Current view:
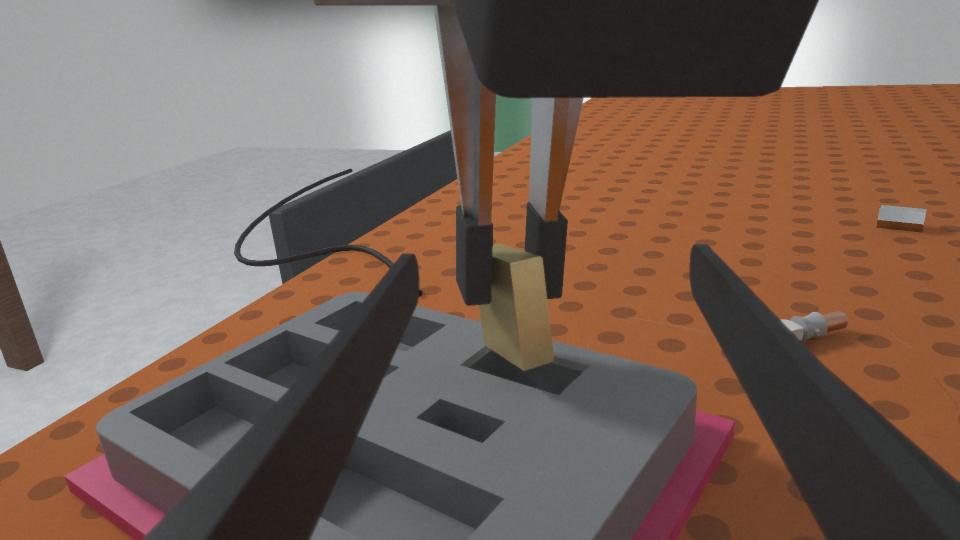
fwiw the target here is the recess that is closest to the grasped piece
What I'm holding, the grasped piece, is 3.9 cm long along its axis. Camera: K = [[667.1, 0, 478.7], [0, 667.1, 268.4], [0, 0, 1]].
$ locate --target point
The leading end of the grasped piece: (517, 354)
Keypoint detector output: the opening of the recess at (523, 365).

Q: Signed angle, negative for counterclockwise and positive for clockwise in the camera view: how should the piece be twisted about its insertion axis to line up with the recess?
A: -30°
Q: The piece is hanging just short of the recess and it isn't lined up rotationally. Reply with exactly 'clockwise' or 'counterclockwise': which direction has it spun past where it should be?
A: clockwise
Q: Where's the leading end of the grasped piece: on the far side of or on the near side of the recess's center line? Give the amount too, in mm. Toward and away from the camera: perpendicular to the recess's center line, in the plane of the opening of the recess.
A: Near side, 1 mm
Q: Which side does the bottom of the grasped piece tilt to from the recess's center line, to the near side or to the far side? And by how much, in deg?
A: Near side, 8 deg
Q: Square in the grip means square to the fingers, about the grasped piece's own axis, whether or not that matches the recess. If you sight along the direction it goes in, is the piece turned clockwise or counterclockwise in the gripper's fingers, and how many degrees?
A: Counterclockwise, 13 degrees
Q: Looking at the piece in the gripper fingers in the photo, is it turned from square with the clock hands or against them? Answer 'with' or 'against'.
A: against
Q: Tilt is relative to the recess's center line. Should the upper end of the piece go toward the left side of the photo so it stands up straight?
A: No
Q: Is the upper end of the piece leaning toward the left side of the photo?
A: Yes
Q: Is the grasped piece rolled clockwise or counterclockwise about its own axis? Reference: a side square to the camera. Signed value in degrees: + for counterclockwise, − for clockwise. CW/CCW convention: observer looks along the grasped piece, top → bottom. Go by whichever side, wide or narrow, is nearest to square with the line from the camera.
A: 25
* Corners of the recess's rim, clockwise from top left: (466, 364), (494, 343), (582, 366), (557, 391)
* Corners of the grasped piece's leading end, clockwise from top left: (486, 346), (511, 339), (552, 362), (524, 371)
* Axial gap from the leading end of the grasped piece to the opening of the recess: 6 mm
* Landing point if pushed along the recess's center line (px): (518, 367)
